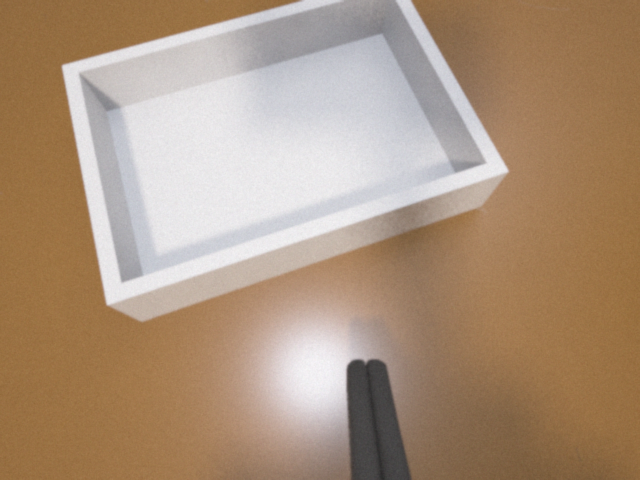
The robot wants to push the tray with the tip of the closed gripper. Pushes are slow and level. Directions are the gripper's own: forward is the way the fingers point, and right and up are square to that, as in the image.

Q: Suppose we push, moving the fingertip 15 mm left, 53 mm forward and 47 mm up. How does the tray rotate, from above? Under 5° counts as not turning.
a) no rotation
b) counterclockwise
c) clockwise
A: b

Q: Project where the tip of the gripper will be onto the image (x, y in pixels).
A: (301, 117)

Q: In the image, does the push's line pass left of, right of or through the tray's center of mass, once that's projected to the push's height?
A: Right of it
